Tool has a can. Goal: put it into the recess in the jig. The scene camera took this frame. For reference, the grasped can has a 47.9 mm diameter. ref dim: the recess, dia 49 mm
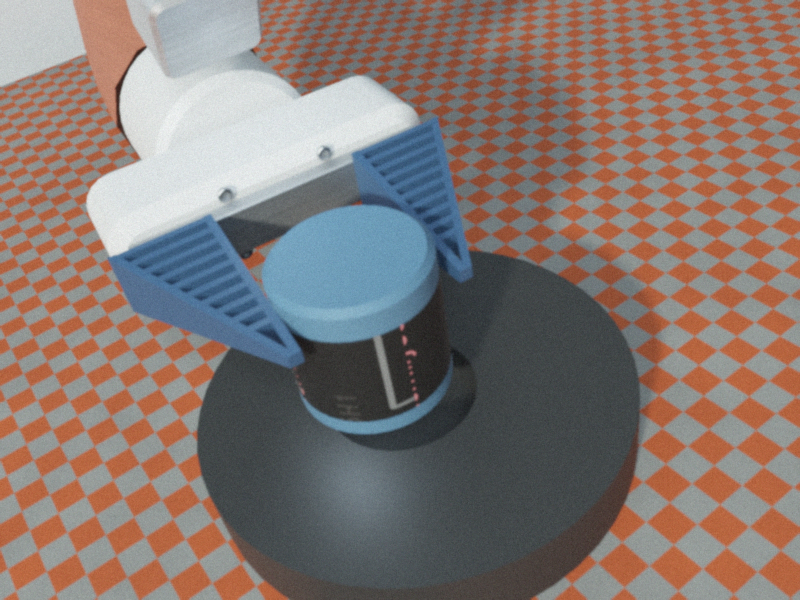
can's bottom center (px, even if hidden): (376, 376)
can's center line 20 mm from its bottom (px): (365, 331)
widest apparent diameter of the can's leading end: 141 px
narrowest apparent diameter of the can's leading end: 102 px
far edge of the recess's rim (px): (388, 340)
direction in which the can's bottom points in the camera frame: [0.14, 0.73, 0.67]
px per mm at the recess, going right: 3.1
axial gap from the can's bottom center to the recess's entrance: 11.6 mm
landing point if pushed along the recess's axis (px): (383, 401)
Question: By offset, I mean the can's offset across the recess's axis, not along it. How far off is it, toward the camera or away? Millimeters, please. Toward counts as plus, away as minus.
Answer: +2.9 mm
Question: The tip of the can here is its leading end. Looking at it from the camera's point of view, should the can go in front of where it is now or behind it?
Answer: behind
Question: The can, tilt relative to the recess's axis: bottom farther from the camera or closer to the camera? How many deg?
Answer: 1° farther
